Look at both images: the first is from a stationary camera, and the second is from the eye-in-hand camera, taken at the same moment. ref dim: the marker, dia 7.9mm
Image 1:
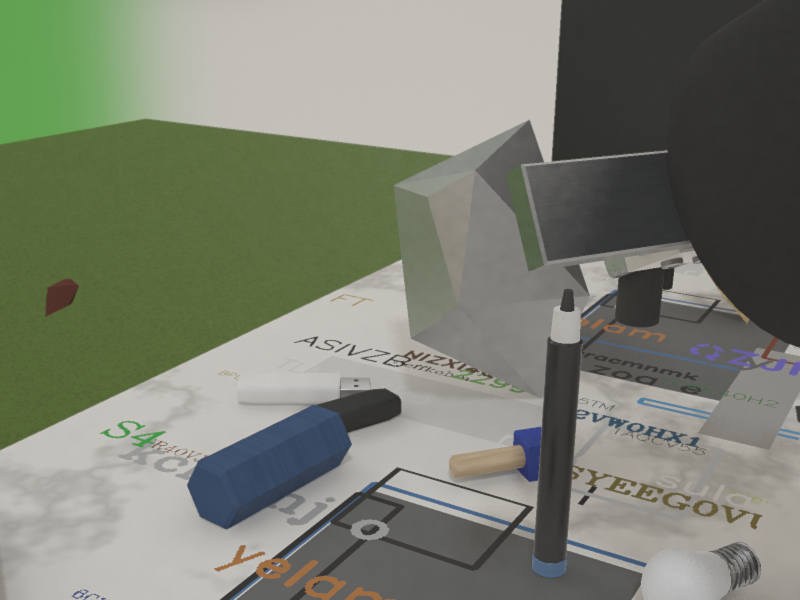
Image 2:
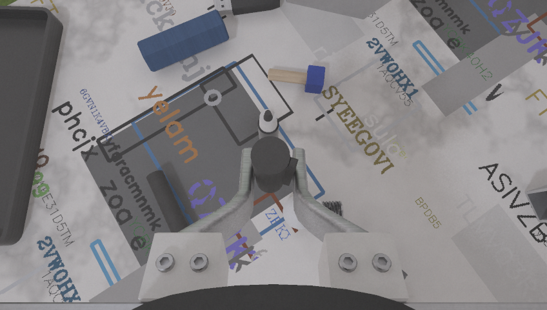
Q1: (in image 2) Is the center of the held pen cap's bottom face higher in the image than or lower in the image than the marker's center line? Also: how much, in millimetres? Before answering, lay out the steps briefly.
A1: Leading end at (270, 179), marker at (267, 112)
Gap along the axis ≈ 0.2 mm
Pushed straight on, it lands at (270, 179)
Its miss has a component of 66.7 px toward the bottom of the picture
Scale that way ≈ 2.48 px/mm
Offset = 66.7 / 2.48 = 26.9 mm
=> 26.9 mm lower
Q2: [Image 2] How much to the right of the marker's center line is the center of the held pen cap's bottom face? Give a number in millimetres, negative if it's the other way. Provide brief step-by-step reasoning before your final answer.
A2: Leading end at (270, 179), marker at (267, 112)
Gap along the axis ≈ 0.2 mm
Pushed straight on, it lands at (270, 179)
Its miss has a component of 2.3 px to the right
Scale that way ≈ 2.56 px/mm
Offset = 2.3 / 2.56 = 0.9 mm
=> 0.9
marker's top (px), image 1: (568, 290)
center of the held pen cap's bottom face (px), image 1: (636, 320)
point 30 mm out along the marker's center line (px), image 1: (576, 178)
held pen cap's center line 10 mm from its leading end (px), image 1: (640, 281)
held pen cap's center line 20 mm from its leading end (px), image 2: (270, 169)
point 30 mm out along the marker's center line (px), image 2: (267, 79)
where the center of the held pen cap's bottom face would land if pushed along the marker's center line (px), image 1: (636, 321)
